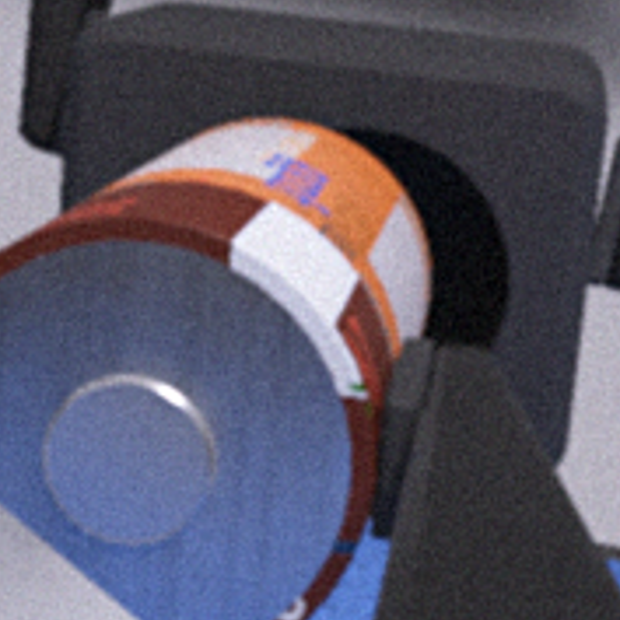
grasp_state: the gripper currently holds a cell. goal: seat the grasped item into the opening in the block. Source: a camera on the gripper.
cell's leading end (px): (272,275)
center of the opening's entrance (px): (359,277)
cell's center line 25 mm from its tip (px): (229,331)
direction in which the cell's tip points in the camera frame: [0.06, -0.15, 0.99]
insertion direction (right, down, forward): [0.09, -0.18, 0.98]
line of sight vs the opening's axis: 15 deg
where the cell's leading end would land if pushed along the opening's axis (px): (292,251)
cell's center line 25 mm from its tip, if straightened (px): (221,339)
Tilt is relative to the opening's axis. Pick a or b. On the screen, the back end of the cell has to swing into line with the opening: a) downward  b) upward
a
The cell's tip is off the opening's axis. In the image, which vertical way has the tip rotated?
Down
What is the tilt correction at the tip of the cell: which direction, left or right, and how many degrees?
Right, 2°
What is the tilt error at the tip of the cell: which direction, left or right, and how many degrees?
Left, 2°
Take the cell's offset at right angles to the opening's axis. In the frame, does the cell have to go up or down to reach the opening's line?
It has to go down in the frame.
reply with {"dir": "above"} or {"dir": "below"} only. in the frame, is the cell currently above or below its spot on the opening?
{"dir": "above"}
